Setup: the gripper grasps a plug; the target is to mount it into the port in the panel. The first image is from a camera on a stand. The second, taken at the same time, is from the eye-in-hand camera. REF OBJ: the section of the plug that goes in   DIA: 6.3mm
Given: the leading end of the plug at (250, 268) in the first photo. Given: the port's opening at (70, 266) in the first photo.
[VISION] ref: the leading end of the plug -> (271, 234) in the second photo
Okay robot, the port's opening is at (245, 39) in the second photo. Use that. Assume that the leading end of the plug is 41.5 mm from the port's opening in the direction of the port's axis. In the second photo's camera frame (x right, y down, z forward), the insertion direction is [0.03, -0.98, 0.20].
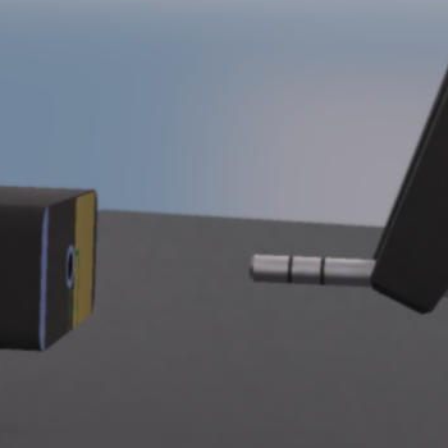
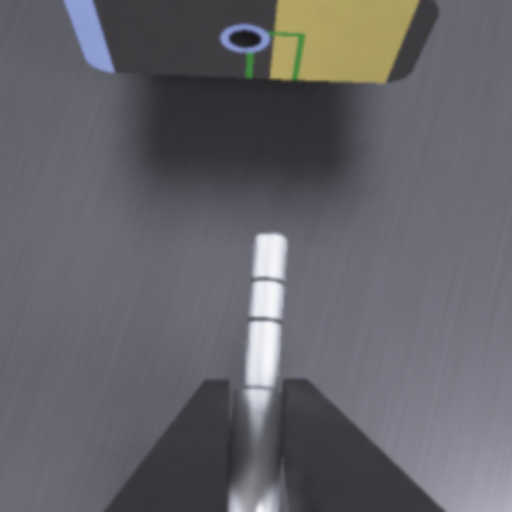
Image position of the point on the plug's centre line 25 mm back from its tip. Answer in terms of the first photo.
(357, 273)

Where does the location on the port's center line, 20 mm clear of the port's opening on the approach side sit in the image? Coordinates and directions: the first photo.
(155, 270)

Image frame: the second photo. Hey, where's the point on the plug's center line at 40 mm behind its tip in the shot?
(255, 447)

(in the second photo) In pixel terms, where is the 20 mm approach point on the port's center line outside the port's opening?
(241, 130)

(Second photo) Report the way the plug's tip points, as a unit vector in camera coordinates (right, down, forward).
[0.08, -0.98, 0.21]

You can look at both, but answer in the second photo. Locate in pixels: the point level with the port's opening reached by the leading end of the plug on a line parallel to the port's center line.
(276, 38)

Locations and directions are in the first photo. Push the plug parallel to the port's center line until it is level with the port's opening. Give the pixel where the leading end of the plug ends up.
(75, 260)

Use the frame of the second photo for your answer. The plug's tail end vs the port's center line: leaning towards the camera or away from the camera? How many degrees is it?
0°

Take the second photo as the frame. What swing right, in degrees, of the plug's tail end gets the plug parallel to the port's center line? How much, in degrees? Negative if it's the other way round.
+3

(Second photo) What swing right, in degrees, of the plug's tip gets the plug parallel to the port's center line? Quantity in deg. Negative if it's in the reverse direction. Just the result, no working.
-3

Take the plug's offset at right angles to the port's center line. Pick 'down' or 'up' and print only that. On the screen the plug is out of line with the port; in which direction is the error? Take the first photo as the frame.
up

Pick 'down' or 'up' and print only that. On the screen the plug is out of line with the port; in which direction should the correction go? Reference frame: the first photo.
down

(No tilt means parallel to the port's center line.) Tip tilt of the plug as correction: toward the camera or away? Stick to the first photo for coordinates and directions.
As correction, the tip should be tilted 3° toward the camera.

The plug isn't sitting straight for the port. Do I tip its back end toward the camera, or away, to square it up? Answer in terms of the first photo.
Away
